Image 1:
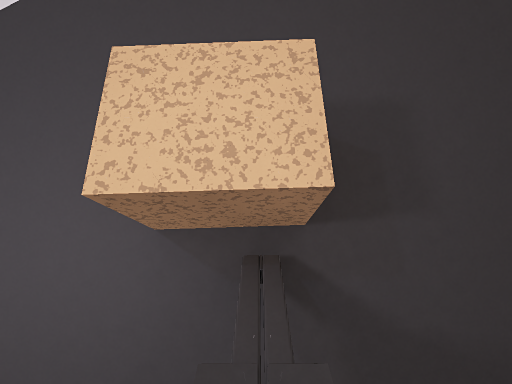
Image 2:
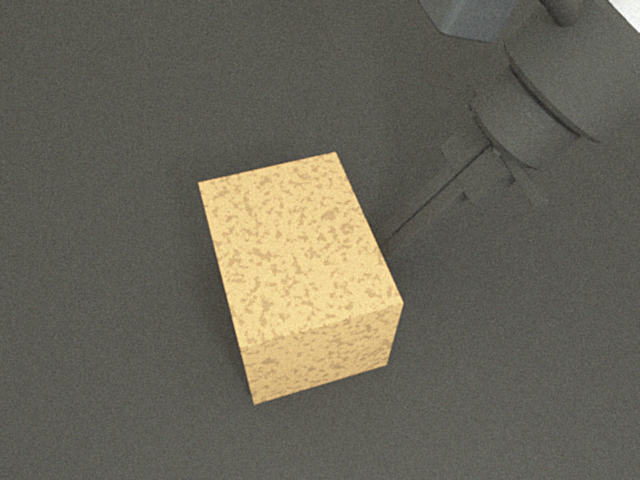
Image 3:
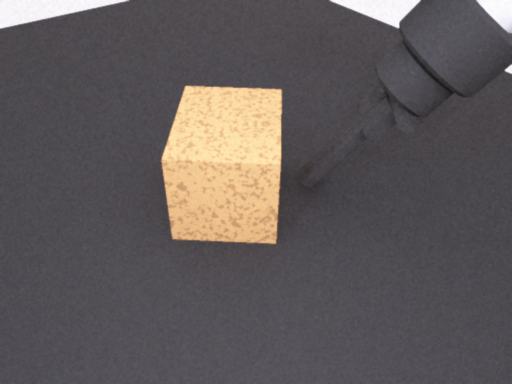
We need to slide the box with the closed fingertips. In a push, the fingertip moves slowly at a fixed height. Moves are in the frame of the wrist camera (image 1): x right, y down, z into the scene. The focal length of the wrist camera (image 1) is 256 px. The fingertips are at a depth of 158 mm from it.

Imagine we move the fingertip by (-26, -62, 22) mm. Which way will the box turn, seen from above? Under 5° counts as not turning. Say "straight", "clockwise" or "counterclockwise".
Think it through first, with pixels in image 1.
The push goes from (261, 261) to (223, 164).
In image 1, it goes mostly up.
The center of mass is at (222, 148). Projected to the push's height, it's at (228, 169).
The push's line passes through the center of mass.
Pushing up, through the center of mass, slides it with almost no turn.
Answer: straight

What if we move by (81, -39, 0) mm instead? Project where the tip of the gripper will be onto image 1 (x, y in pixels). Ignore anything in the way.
(391, 197)

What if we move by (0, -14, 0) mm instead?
(261, 239)
